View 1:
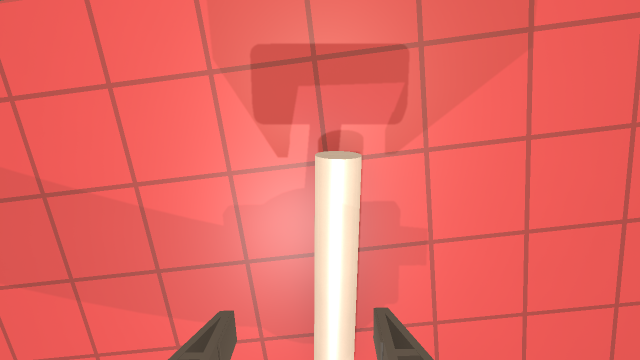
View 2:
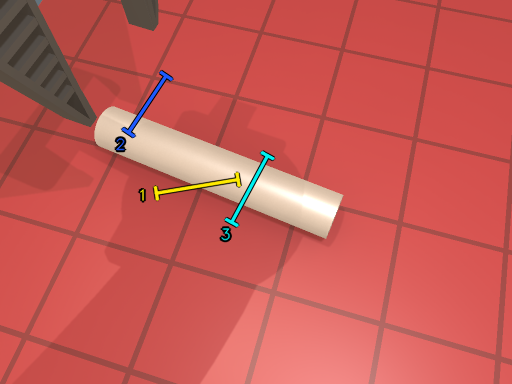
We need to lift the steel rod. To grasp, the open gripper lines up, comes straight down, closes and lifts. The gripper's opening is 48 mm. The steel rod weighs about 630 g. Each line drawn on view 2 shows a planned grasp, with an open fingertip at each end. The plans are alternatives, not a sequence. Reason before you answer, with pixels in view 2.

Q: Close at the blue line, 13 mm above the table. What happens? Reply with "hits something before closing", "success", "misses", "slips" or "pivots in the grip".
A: Open fingertips: [128, 132] and [166, 75]
Way in: a finger hits the steel rod at [129, 125].
Answer: hits something before closing

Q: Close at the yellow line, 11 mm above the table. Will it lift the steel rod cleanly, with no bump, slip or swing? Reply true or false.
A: Open fingertips: [156, 193] and [238, 179]
Way in: a finger hits the steel rod at [237, 168].
Answer: false
